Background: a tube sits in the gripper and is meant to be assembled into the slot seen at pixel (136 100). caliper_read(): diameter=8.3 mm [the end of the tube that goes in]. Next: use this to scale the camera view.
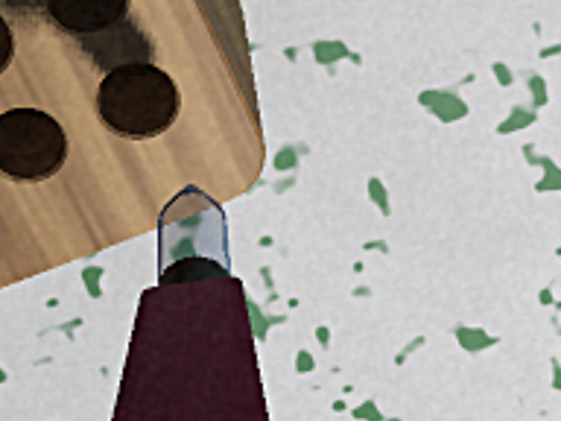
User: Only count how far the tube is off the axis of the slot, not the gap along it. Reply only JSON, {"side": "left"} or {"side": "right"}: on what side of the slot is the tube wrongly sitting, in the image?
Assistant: {"side": "right"}

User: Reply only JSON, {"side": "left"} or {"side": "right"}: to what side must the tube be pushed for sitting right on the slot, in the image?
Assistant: {"side": "left"}

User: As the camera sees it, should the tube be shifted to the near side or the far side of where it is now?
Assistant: the near side
